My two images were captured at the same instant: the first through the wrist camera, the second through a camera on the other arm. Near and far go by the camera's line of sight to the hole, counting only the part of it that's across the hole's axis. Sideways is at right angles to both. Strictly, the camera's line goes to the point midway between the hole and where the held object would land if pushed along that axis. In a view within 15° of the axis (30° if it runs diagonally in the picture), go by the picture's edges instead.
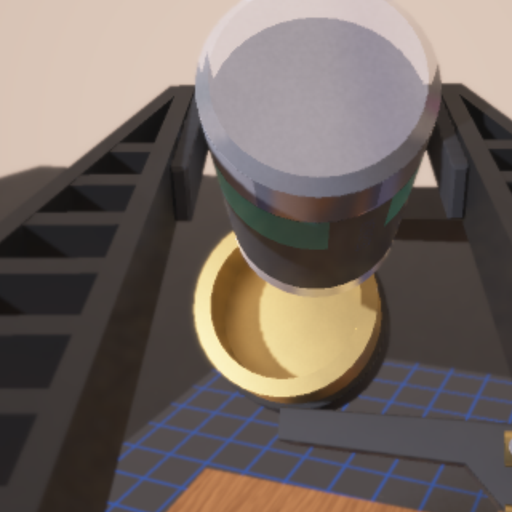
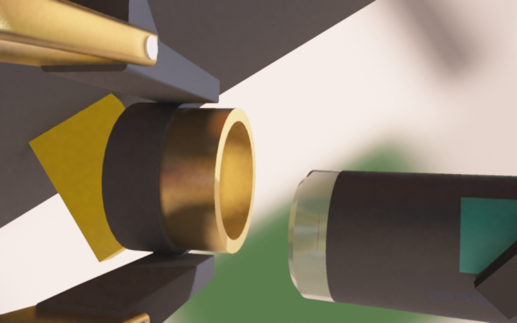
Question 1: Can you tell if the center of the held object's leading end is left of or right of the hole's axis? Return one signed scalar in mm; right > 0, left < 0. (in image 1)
14.2
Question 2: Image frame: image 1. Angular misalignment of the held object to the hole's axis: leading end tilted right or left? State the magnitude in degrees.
left, 6°
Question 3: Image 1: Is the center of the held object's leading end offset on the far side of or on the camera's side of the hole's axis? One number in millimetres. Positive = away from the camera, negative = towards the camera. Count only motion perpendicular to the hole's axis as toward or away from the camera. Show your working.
Image 1: leading end at (314, 219), hole at (284, 300)
Image 2: leading end at (305, 232), hole at (238, 180)
Let g be the gap along the axis, d the offset away from image 1's camera, and s the offset to the right in image 1
s ≈ 14.2 mm
In image 1 it looks 9.4 mm out along the axis: 0.27 g + 0.95 d - 0.13 s = 9.4
In image 2 it looks 18.4 mm out along the axis: 0.96 g + 0.16 d - 0.22 s = 18.4
Solving: g = 21.5 mm, d = 5.7 mm
Answer: 5.7
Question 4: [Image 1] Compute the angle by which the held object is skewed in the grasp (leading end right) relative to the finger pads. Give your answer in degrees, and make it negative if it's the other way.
0
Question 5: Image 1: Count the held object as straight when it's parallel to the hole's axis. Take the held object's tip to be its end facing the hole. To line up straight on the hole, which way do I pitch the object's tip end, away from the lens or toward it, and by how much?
Toward the lens, 5°
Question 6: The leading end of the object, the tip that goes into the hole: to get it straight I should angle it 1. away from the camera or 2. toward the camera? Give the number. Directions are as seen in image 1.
2
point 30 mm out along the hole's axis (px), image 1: (259, 265)
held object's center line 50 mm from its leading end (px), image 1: (317, 119)
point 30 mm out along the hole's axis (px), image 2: (341, 184)
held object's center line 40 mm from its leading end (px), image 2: (469, 245)
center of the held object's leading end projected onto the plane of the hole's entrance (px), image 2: (227, 227)
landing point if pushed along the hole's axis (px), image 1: (326, 248)
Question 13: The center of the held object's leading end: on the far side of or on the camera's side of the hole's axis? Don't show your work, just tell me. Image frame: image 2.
camera's side
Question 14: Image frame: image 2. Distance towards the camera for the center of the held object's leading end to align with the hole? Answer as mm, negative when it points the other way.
-7.5
